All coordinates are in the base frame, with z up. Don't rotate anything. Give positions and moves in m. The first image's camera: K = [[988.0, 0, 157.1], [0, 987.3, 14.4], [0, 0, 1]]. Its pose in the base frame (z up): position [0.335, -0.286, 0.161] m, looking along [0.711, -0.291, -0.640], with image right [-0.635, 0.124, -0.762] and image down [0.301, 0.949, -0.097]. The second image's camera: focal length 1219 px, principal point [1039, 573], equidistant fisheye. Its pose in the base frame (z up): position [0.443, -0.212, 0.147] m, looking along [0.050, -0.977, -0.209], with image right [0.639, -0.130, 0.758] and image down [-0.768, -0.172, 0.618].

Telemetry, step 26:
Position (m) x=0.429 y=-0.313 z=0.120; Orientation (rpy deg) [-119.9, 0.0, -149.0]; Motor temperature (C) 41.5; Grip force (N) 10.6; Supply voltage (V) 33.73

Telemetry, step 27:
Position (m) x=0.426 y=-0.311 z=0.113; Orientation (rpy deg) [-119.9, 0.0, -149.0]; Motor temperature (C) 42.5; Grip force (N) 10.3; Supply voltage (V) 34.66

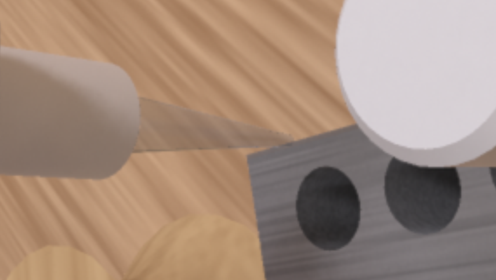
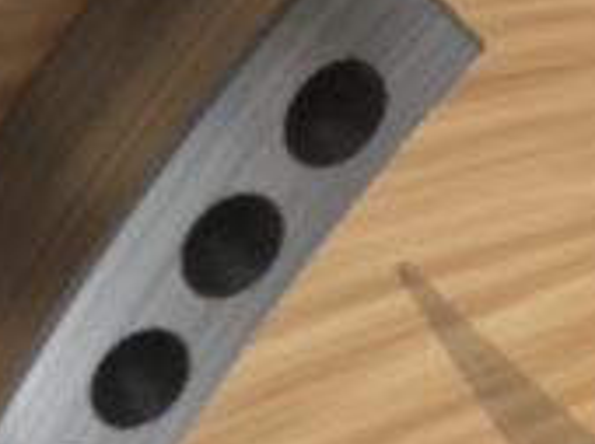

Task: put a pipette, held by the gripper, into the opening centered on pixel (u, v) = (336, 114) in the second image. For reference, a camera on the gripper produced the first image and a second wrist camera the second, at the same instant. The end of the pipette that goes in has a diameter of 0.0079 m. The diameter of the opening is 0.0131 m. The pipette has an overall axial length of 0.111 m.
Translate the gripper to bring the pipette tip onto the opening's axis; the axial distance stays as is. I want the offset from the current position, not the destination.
x=0.008 y=0.009 z=0.000
